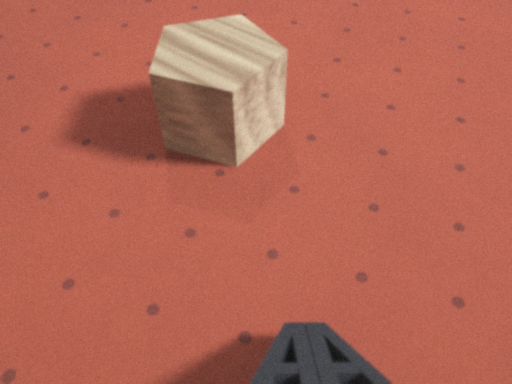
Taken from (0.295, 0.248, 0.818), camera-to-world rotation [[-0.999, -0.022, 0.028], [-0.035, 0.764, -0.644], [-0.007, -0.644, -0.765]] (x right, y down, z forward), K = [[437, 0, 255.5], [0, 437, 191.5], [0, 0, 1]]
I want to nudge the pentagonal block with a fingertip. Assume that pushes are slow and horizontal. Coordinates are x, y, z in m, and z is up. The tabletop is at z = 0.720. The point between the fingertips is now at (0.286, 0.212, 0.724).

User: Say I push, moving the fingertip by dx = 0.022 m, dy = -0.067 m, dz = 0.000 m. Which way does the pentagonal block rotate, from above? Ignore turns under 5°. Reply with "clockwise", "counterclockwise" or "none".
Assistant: none
